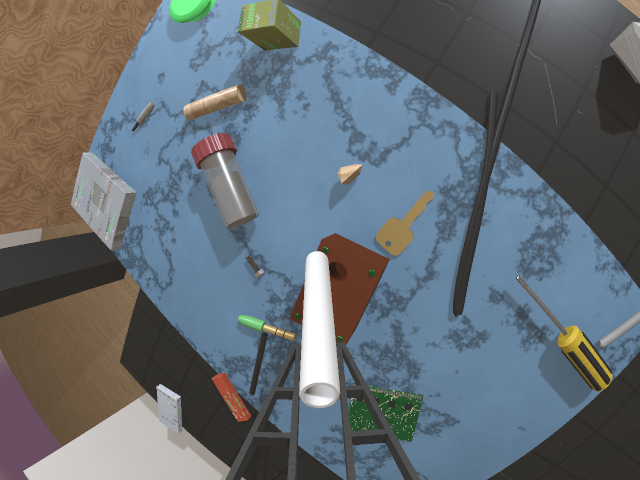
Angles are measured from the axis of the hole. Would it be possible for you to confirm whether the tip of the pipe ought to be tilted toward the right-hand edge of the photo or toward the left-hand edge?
It ought to be tilted toward the right-hand edge.
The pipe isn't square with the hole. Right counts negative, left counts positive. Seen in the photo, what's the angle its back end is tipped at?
-20.1°
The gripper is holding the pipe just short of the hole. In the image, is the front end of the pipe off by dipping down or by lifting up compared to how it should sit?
up
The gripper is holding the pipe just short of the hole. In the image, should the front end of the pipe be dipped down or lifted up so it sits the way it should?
down
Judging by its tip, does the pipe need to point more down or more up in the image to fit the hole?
down
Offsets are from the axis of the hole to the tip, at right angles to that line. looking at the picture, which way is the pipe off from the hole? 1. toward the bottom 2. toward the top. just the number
2
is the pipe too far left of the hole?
yes
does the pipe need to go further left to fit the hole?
no
